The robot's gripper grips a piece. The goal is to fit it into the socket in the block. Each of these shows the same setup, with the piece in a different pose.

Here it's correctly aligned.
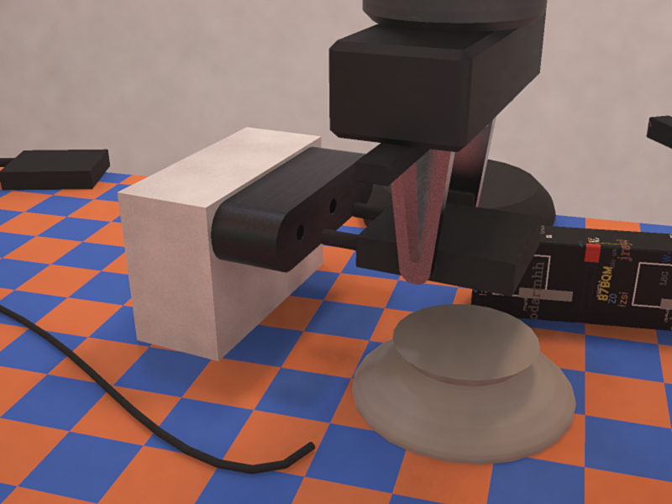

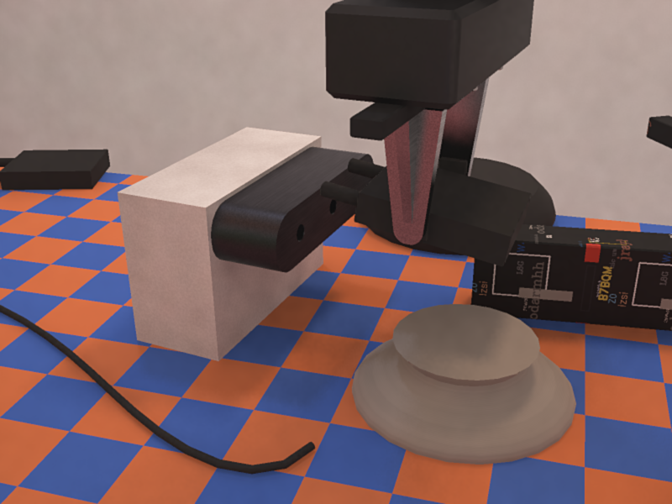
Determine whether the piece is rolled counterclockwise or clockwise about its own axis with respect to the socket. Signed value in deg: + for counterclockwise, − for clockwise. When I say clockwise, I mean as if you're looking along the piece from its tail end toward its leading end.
0
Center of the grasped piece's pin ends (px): (336, 175)

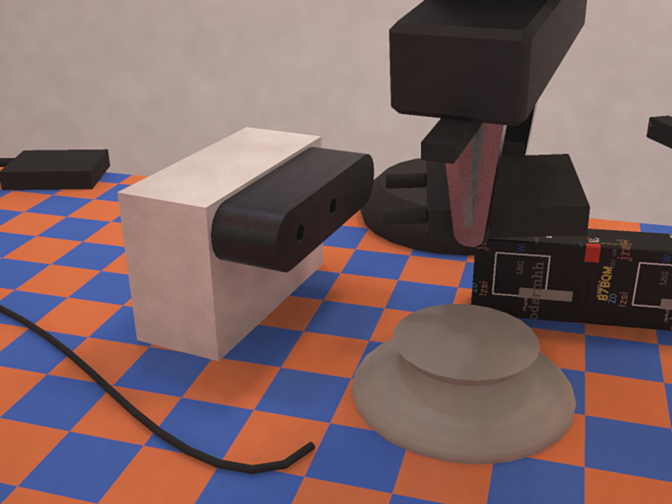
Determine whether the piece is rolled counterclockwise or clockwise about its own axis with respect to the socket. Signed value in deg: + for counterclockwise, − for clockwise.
7
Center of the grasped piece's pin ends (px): (384, 198)
